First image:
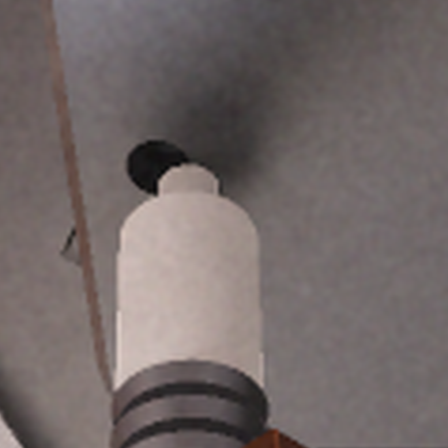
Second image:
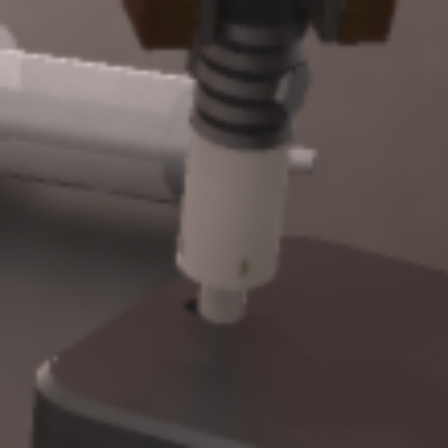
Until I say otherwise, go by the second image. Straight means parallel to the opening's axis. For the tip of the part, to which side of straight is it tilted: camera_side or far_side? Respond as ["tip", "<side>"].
["tip", "far_side"]
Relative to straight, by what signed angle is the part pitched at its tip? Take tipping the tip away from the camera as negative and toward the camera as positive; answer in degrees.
-10°
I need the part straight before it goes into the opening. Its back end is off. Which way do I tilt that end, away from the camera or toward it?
Away from the camera.
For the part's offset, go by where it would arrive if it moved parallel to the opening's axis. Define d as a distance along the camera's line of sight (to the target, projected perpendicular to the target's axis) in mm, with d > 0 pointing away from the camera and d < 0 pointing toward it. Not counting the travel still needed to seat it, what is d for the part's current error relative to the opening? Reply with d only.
-2.5
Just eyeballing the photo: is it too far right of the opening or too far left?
It's too far right.
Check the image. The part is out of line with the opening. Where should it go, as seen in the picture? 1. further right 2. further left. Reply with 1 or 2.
2
